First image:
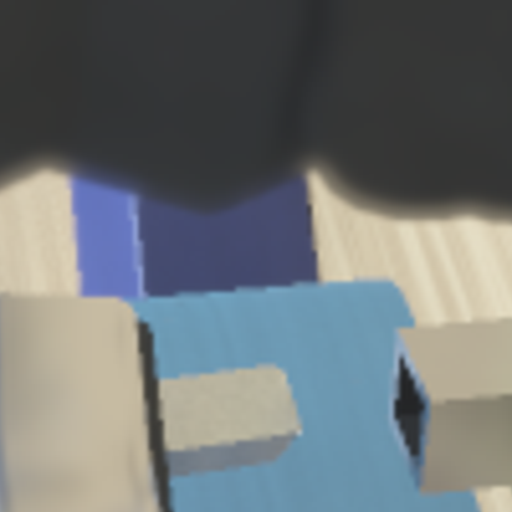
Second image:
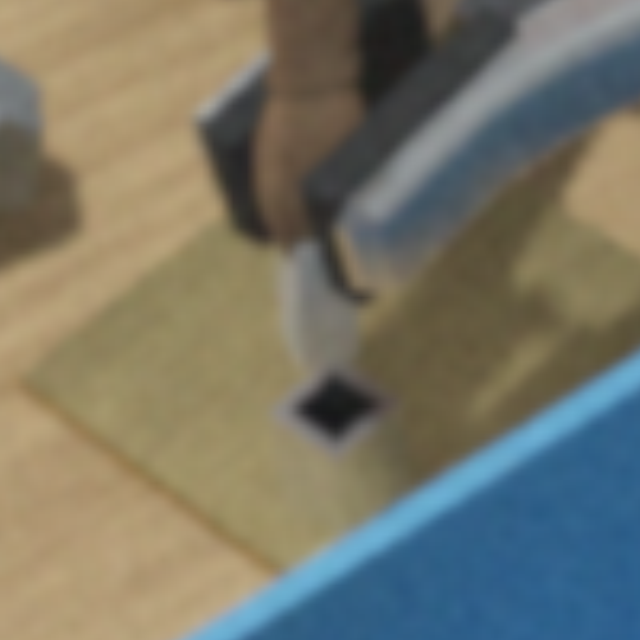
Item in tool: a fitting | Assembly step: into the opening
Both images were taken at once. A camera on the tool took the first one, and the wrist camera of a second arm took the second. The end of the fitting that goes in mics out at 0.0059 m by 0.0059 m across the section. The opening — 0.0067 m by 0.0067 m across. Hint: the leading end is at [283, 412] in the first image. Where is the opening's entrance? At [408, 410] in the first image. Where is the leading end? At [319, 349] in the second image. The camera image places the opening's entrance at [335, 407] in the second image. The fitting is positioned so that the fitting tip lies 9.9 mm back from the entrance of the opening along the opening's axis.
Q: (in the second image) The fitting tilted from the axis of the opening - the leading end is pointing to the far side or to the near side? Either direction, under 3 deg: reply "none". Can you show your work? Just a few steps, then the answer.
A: If it were straight, the fitting would be seen about 41° from end-on
It's seen about 50° from end-on
Its back end leans 50 - 41 = 9° to the far side, so its leading end points to the near side
Answer: Near side
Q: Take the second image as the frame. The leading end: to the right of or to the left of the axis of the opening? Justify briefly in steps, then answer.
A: Leading end at [319, 349], opening at [335, 407]
Gap along the axis ≈ 9.9 mm
Pushed straight in, it lands at [326, 415]
Its miss has a component of 9.5 px left
Scale that way ≈ 10.09 px/mm
Offset = 9.5 / 10.09 = 0.9 mm
Answer: Left
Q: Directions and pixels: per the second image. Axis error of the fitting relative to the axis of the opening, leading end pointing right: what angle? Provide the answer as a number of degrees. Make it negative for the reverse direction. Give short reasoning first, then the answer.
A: Leading end at [319, 349]
30 mm back along its center line: [313, 94]
If it were straight, that would be at [295, 131]
The difference has a component of 22.1 px right
At about 11.11 px/mm, that's 22.1 / 11.11 = 2.0 mm
Its back end leans asin(2.0 / 30) = 4° that way, so its leading end points left
Answer: -4
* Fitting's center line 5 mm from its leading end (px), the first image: [225, 420]
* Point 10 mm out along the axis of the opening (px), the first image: [286, 422]
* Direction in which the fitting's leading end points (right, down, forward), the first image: [0.94, -0.09, 0.32]
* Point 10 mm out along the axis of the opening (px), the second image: [328, 341]
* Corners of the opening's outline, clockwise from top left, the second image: [287, 410], [333, 370], [382, 403], [336, 444]
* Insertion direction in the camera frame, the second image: [0.02, 0.74, 0.67]
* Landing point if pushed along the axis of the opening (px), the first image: [404, 400]
